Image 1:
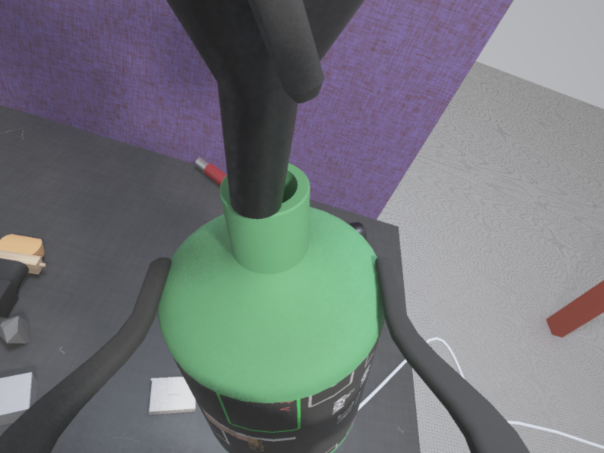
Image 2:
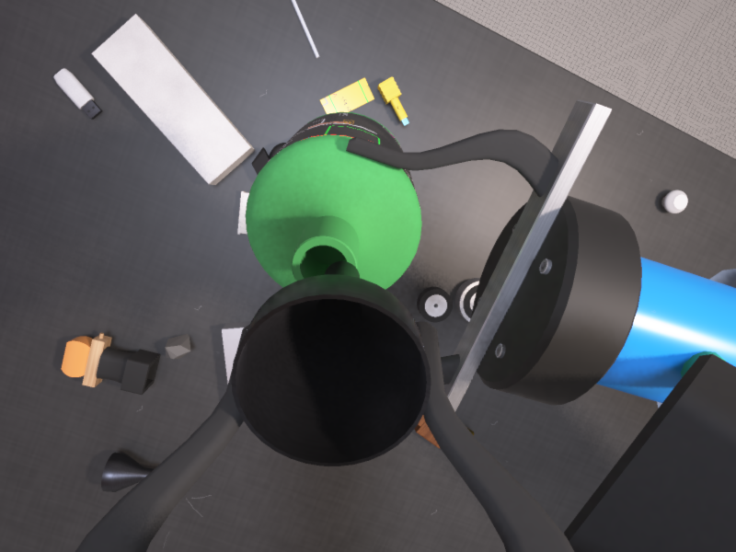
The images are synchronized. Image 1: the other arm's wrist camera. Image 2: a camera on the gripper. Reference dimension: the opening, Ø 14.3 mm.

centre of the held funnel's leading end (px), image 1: (256,200)
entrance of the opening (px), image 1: (264,185)
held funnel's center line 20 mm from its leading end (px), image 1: (258,112)
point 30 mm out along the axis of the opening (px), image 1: (251,40)
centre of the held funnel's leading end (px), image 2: (342,278)
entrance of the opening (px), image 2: (324,267)
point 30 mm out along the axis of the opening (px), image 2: (311,320)
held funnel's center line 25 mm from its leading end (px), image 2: (338,313)
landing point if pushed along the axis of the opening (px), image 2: (342,277)
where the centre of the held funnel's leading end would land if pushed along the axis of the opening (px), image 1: (256,203)
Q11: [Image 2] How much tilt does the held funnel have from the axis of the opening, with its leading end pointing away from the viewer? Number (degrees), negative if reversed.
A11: 6
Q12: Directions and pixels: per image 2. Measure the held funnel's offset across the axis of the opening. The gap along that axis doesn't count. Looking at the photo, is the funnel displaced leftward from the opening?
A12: No
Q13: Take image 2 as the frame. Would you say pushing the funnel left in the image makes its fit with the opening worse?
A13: No
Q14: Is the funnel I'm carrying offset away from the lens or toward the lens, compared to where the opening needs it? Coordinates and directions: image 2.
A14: It's offset away from the lens.
